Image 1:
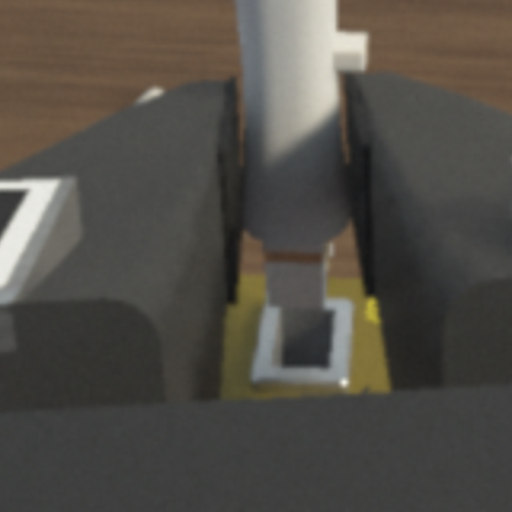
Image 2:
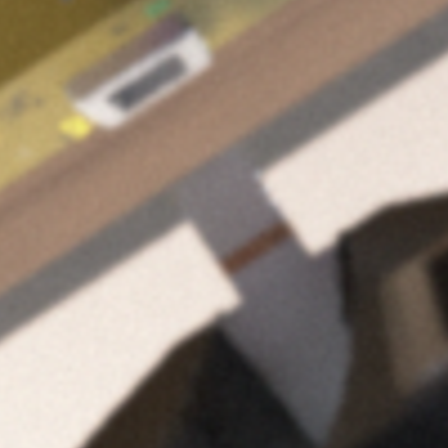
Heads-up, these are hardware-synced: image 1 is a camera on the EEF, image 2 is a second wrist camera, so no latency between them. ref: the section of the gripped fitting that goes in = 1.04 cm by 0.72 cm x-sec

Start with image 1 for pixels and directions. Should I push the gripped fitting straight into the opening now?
Yes. It's lined up and straight, so slide it straight in.
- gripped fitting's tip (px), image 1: (299, 281)
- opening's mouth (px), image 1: (303, 337)
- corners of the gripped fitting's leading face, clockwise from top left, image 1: (277, 255), (329, 256), (323, 309), (268, 307)
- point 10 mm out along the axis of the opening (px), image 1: (301, 279)
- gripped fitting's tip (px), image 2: (209, 173)
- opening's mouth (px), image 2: (149, 84)
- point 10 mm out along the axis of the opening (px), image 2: (208, 175)
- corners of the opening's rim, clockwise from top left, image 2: (102, 99), (176, 51), (192, 70), (124, 114)
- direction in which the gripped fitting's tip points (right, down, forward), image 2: [-0.55, -0.84, 0.01]
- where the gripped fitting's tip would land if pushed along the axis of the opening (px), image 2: (150, 82)
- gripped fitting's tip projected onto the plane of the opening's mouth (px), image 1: (302, 338)
